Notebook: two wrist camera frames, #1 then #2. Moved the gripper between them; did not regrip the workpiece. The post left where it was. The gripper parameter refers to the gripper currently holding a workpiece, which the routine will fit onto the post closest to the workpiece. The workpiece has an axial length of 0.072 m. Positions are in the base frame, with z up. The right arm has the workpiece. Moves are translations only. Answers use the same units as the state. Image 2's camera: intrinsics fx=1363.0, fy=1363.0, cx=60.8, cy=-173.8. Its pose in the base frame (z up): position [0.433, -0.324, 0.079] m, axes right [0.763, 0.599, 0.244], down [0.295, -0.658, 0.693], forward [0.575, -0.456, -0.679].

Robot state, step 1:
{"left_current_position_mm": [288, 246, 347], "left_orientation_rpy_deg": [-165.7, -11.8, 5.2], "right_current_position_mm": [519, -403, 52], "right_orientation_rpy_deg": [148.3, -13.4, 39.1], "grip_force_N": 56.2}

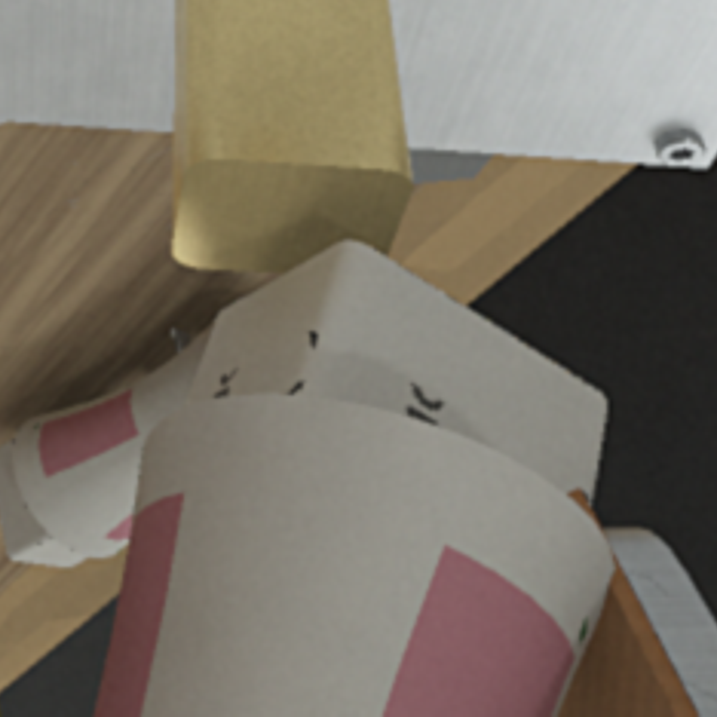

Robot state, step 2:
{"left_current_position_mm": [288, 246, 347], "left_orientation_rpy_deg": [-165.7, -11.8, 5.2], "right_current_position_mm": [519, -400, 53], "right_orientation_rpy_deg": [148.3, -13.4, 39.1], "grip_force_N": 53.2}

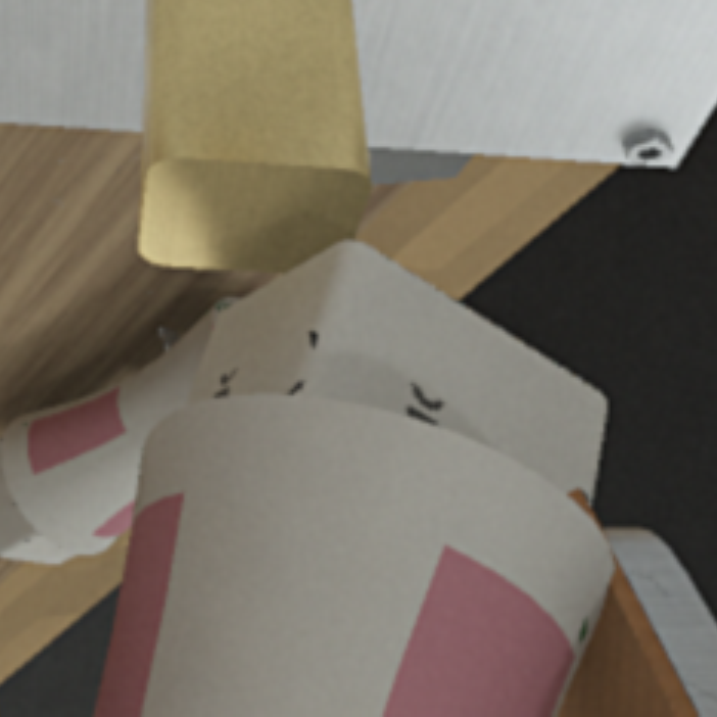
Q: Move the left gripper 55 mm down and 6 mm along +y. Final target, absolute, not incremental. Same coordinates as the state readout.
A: [288, 252, 292]
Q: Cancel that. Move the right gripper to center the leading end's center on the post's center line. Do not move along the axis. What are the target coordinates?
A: [504, -400, 49]
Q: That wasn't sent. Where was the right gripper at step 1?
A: [519, -403, 52]
